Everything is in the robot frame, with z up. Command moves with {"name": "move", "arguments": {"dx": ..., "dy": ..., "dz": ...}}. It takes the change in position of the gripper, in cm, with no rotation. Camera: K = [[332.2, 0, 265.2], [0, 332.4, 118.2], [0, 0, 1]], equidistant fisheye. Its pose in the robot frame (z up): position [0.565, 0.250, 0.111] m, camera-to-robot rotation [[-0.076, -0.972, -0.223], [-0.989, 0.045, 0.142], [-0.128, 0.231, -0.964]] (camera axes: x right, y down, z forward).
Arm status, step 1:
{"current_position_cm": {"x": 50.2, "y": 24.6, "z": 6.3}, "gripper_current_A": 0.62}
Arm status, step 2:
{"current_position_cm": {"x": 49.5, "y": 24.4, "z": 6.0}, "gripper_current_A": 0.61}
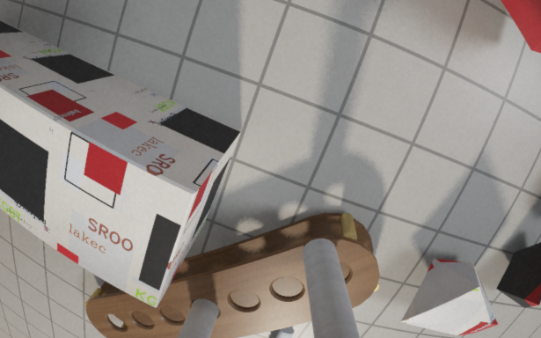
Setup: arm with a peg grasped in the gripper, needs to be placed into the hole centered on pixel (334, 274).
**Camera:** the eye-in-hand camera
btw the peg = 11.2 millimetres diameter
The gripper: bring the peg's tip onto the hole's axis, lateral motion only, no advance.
{"name": "move", "arguments": {"dx": -1.2, "dy": -0.5, "dz": 0.0}}
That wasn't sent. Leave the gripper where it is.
{"name": "move", "arguments": {"dx": 0.0, "dy": 0.0, "dz": 0.0}}
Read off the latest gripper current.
0.61 A
